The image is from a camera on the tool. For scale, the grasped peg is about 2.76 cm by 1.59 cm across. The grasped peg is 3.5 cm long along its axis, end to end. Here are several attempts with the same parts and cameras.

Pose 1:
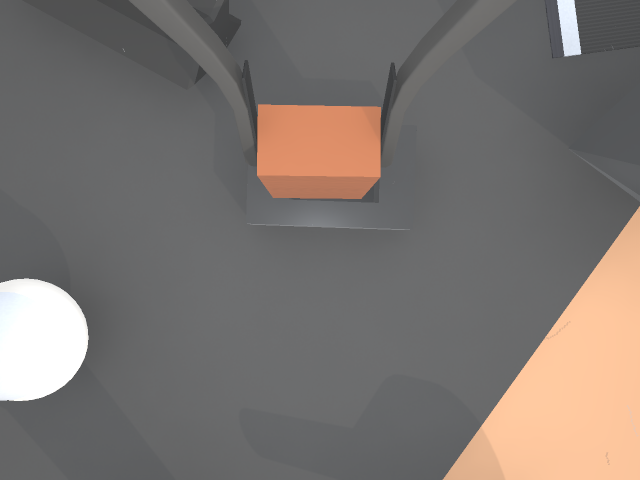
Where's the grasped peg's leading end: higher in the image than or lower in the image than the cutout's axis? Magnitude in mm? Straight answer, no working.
0.3 mm higher

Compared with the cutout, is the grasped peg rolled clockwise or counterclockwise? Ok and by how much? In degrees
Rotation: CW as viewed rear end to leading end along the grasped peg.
2° counterclockwise
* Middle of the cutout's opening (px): (334, 174)
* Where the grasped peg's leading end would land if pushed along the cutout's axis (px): (317, 173)

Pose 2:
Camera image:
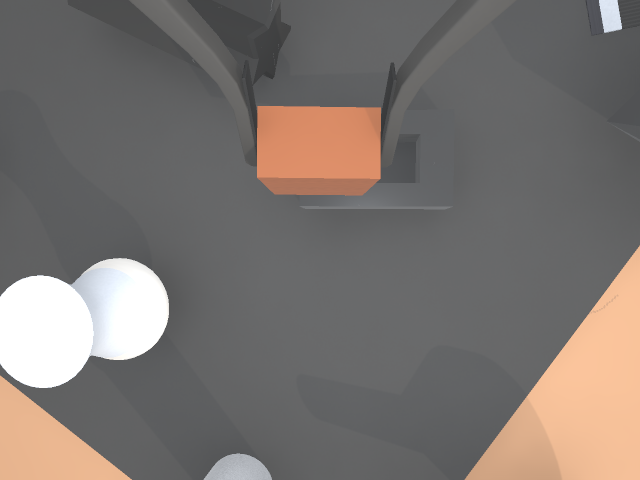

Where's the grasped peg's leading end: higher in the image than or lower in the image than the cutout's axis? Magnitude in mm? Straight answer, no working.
5.9 mm lower

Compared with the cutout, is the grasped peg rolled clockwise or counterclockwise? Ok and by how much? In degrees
0°
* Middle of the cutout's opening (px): (378, 158)
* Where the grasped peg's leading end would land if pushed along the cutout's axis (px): (323, 176)

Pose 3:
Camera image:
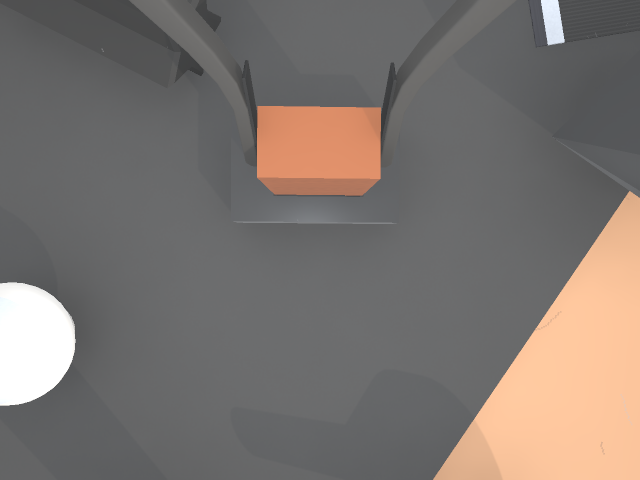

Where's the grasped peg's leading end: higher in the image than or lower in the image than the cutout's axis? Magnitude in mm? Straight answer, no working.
0.0 mm

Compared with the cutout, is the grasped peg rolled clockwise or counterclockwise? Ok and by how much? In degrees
0°
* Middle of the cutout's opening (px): (318, 169)
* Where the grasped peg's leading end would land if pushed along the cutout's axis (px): (318, 169)

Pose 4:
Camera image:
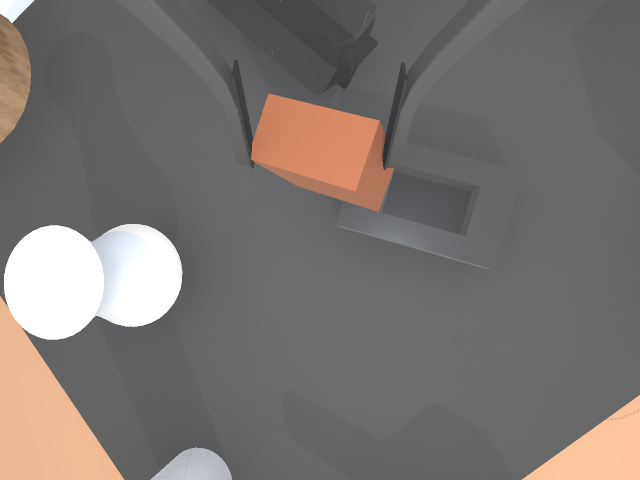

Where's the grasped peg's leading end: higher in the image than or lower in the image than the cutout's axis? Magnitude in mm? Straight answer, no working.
6.9 mm higher

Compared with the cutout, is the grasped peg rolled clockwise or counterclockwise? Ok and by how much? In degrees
3° clockwise
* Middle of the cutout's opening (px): (429, 199)
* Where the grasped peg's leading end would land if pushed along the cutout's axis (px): (348, 181)

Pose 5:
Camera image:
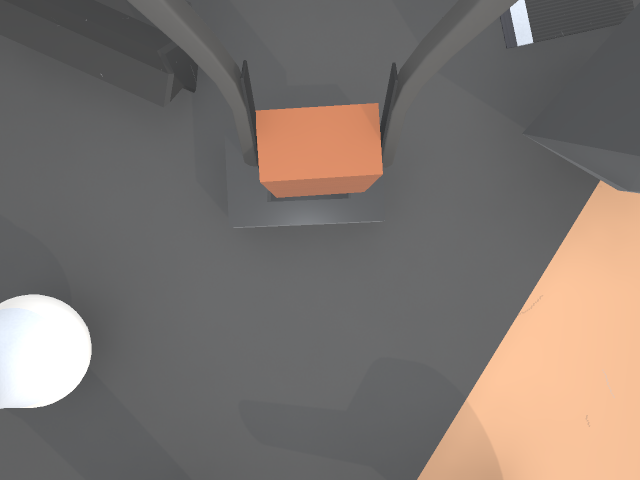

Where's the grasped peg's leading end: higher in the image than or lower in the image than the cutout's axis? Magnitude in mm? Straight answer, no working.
0.4 mm higher

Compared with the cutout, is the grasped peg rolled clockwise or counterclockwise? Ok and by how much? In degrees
1° counterclockwise
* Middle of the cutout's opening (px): (308, 175)
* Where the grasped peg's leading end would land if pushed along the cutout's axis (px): (318, 174)

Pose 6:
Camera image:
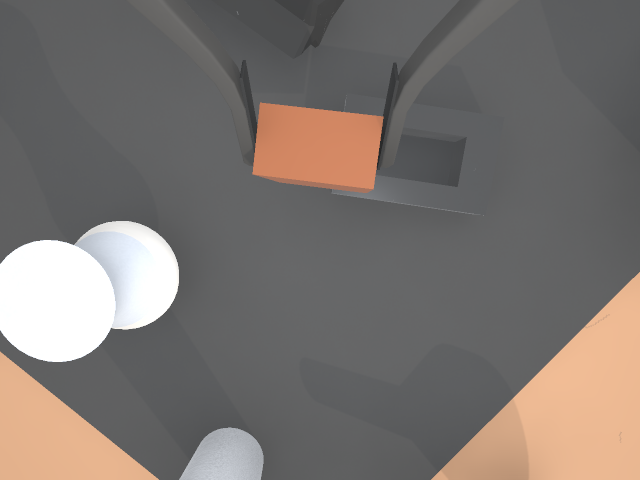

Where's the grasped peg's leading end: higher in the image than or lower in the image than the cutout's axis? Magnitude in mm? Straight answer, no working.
3.0 mm lower

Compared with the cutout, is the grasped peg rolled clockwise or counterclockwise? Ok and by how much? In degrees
1° counterclockwise
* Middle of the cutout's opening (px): (420, 155)
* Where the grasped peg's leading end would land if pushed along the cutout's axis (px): (325, 165)

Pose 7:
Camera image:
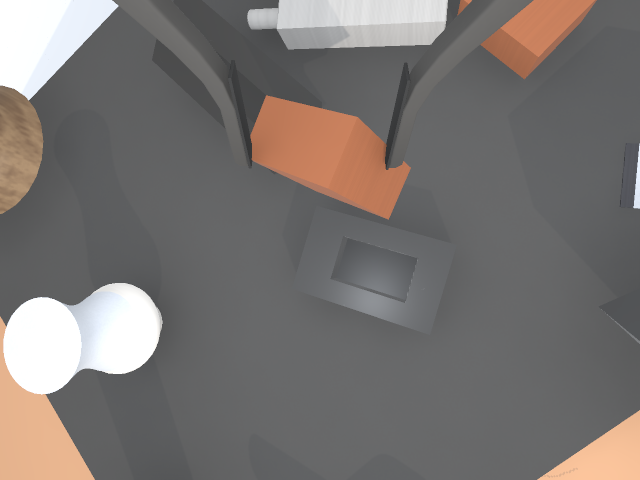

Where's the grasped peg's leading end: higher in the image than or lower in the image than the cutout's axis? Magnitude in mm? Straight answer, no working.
27.3 mm higher

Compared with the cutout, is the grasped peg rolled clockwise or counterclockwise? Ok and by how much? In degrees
7° clockwise
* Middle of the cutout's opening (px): (373, 268)
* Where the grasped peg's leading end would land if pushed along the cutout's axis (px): (368, 194)
